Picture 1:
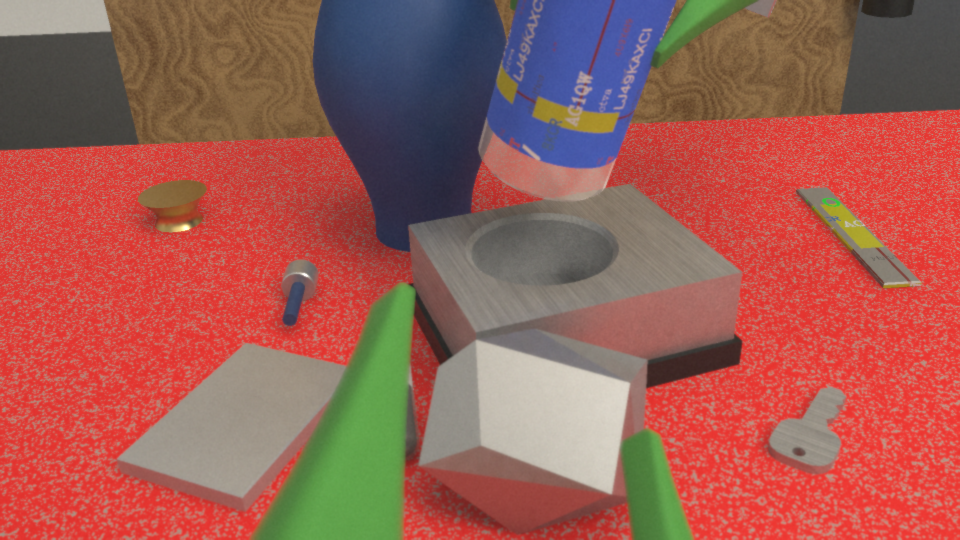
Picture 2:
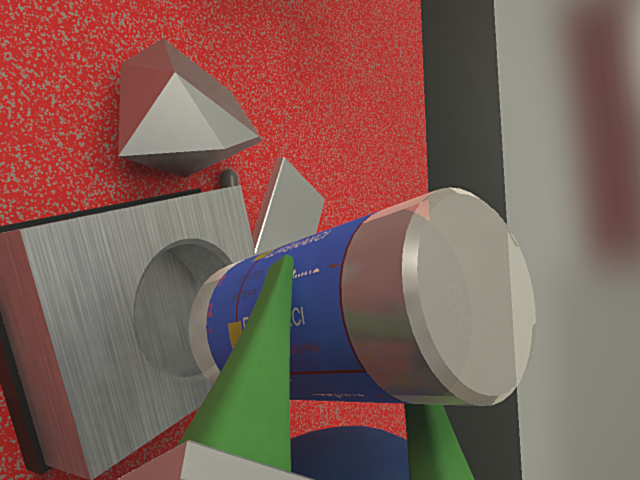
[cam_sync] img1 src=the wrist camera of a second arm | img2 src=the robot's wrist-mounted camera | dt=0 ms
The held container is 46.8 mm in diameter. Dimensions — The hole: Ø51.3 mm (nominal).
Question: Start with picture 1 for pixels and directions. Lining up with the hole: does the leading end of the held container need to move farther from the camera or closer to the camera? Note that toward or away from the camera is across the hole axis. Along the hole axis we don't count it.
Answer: Closer

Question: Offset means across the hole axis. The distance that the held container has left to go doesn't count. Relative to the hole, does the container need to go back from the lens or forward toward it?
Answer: Forward toward the lens, 6.9 mm.
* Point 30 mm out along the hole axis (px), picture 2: [253, 309]
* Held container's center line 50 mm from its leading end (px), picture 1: [584, 33]
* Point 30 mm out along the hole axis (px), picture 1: [541, 169]
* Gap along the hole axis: 28.0 mm
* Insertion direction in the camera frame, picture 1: [0.04, 0.87, 0.49]
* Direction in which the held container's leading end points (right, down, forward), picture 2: [-0.63, 0.22, 0.74]
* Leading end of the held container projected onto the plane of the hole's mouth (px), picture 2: [194, 327]
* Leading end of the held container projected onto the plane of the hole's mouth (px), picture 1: [541, 237]
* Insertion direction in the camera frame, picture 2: [-0.82, 0.08, 0.56]
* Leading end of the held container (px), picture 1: [541, 167]
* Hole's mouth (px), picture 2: [195, 309]

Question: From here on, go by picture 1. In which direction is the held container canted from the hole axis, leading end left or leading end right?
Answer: Left

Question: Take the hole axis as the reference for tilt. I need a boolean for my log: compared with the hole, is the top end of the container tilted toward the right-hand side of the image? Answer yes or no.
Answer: yes
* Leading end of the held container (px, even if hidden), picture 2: [248, 328]
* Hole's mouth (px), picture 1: [541, 246]

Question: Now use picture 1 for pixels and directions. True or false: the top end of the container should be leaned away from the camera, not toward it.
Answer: True

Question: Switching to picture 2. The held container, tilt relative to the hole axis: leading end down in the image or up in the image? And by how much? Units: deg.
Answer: Down, 6.1°

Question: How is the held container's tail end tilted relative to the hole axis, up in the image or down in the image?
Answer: Up
